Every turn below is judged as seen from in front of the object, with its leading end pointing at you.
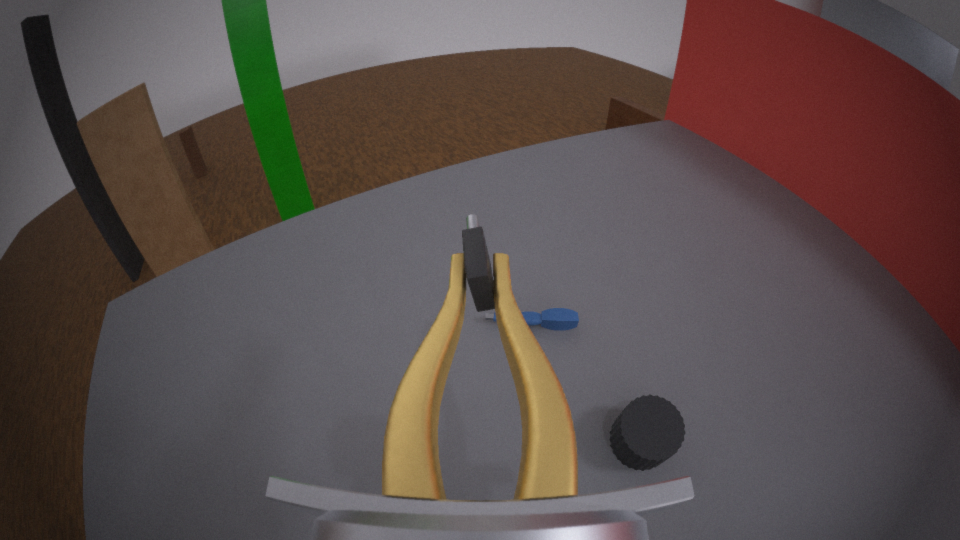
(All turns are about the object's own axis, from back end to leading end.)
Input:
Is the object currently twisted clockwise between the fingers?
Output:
Yes
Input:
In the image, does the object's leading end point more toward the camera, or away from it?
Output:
Away
